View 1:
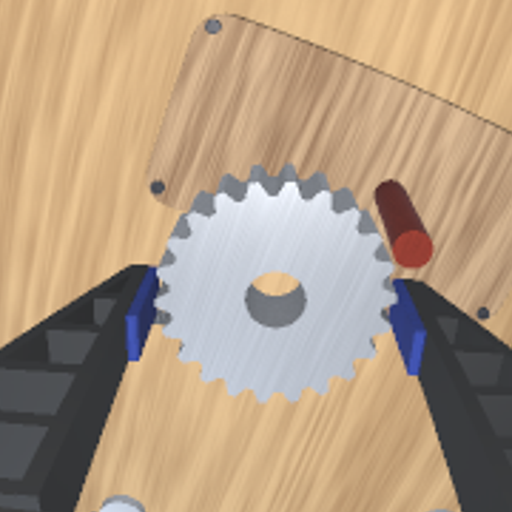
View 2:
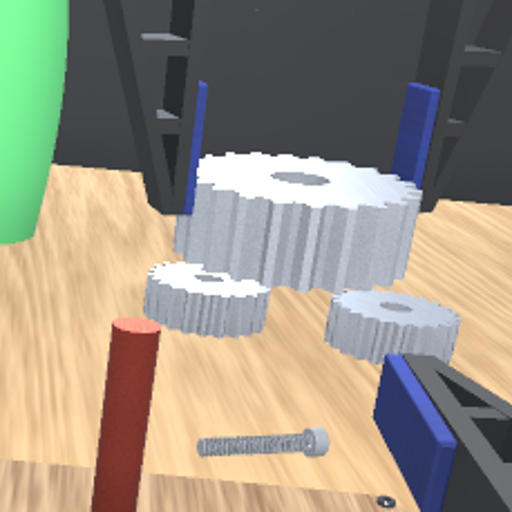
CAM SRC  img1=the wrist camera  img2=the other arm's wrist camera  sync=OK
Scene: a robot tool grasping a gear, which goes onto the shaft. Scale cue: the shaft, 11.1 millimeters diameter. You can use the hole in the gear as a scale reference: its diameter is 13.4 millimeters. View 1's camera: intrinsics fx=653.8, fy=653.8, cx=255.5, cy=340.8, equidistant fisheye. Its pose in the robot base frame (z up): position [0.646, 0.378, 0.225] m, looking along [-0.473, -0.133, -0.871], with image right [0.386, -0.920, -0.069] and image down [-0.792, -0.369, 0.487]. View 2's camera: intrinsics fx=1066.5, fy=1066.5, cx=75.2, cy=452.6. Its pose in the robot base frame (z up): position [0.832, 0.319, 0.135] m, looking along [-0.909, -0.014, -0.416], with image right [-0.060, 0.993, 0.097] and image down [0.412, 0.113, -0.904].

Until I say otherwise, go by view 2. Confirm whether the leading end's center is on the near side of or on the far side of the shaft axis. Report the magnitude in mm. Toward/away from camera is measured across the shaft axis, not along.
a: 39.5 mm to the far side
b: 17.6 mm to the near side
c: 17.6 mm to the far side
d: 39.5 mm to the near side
c
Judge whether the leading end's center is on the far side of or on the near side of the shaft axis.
Far side
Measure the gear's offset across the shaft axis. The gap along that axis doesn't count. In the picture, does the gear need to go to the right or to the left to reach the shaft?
It needs to go to the left.
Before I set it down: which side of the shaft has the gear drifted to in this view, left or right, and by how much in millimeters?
Right, 31.3 millimeters
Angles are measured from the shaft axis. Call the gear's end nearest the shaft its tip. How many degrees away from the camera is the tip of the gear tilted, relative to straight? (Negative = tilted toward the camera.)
2°
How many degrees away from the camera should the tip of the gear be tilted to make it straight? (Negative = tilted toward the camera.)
-2°
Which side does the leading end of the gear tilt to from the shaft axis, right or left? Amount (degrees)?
Right, 1°
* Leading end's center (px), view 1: [275, 270]
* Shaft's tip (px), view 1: [413, 250]
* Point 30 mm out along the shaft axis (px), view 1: [432, 298]
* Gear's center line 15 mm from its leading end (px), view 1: [275, 295]
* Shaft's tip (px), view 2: [136, 324]
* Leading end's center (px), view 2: [287, 256]
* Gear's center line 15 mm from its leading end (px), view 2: [297, 191]
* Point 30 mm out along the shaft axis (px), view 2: [153, 190]
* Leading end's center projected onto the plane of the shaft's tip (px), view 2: [275, 321]
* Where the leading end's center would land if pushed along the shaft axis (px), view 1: [278, 247]
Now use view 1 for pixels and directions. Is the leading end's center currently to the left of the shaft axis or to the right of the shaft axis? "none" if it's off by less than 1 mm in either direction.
Left
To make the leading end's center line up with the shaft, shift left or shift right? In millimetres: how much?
Right, 35.3 mm
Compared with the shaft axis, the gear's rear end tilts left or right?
Right
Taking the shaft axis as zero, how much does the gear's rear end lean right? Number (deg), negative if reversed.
3
